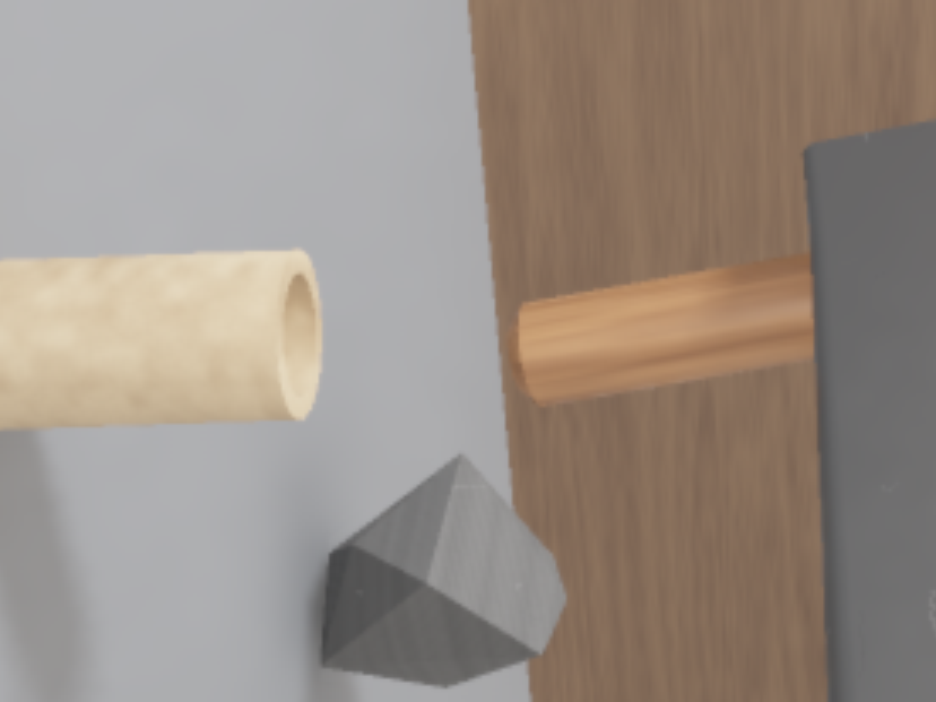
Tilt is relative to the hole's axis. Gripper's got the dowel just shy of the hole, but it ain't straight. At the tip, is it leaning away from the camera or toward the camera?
Away
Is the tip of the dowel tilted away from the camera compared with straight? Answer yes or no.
yes
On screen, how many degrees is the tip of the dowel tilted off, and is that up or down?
7.9°, down
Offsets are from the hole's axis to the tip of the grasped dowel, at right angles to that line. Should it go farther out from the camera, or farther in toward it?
Farther in toward the camera, 4 mm.
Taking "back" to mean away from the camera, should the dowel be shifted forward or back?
forward
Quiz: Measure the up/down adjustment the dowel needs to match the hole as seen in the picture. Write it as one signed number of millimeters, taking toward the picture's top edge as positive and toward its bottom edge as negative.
+3 mm
